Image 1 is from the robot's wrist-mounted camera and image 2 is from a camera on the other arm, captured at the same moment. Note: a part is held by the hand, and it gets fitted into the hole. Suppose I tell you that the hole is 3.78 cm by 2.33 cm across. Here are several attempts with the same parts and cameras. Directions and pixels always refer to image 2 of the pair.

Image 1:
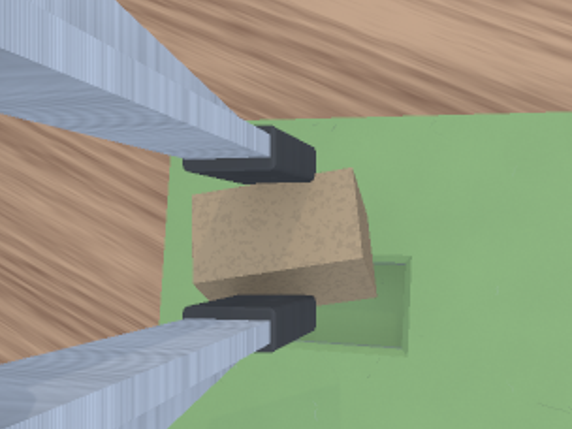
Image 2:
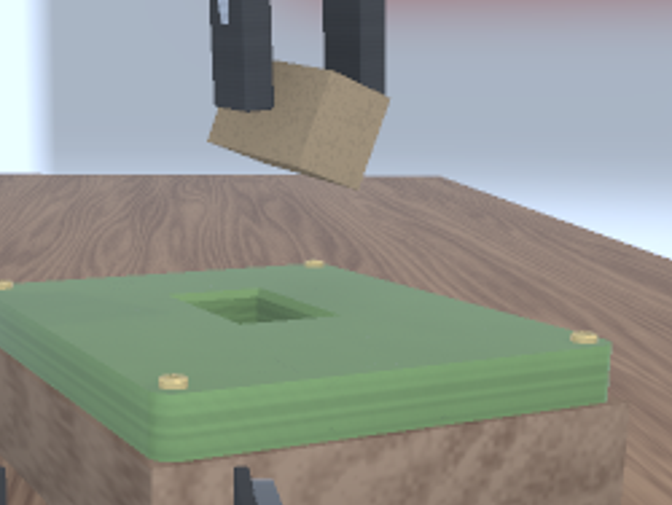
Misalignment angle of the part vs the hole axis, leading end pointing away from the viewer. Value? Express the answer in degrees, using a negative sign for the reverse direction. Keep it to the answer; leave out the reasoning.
-6
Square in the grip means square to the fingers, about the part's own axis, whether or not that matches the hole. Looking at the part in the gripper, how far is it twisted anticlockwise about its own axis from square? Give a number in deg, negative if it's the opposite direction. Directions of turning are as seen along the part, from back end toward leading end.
10
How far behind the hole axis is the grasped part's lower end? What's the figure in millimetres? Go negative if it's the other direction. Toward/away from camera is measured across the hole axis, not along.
4.0
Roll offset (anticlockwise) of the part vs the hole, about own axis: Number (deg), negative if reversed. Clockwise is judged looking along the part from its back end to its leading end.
12
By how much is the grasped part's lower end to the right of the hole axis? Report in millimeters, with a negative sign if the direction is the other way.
6.8
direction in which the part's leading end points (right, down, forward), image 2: [-0.32, 0.94, 0.12]

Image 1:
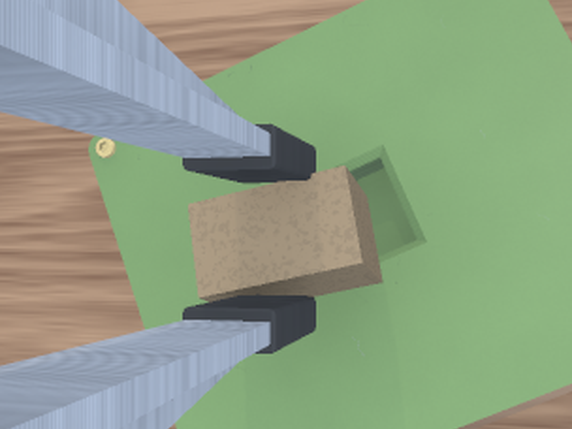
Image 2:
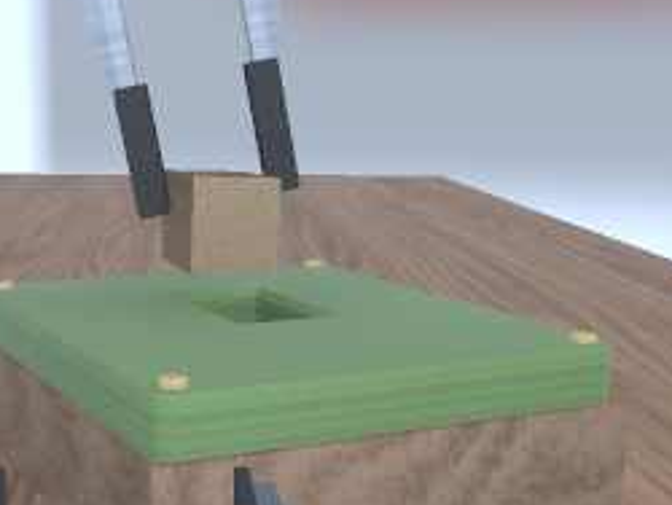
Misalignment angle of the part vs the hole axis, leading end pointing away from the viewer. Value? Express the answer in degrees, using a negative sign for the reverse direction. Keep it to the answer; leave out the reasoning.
-2
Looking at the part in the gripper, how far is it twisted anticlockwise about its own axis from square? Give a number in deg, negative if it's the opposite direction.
13
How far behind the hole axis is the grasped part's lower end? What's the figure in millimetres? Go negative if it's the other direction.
3.3
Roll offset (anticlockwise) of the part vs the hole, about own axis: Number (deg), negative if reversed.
-12
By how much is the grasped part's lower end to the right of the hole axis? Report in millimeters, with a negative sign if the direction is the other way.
-8.8
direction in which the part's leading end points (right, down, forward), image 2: [-0.03, 0.98, 0.18]

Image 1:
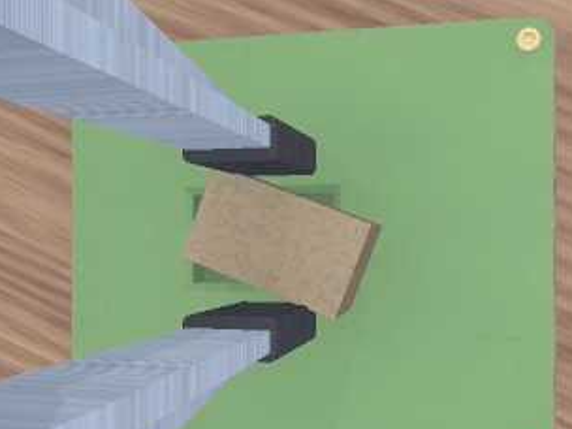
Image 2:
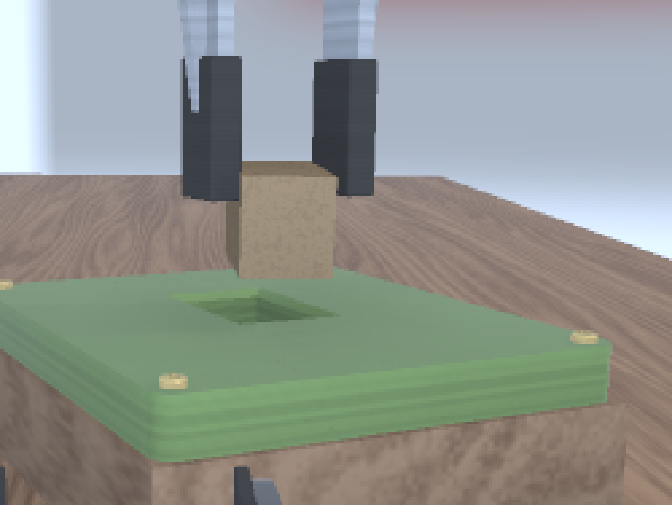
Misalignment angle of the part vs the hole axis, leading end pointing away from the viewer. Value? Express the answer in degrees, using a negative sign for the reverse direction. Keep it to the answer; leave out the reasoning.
2
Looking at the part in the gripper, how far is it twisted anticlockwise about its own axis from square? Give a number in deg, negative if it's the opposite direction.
-21
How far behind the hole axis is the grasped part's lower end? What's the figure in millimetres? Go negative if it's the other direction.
-11.5
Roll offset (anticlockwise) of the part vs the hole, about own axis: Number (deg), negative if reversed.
-21
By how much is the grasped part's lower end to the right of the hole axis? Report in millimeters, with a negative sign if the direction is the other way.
5.9
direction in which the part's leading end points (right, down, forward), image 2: [-0.02, 0.97, 0.25]
